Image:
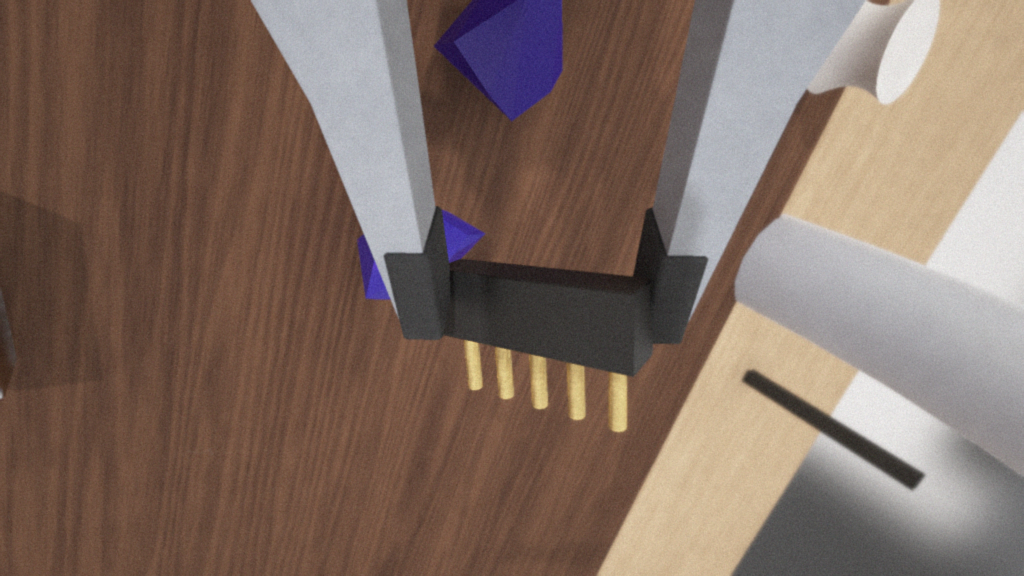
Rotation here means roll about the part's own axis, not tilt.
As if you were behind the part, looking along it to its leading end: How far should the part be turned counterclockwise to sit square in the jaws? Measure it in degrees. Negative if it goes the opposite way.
+31.4

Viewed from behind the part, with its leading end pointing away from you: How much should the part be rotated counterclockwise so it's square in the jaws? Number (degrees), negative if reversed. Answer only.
+31.4

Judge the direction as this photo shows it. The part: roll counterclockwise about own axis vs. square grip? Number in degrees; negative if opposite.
-31.4
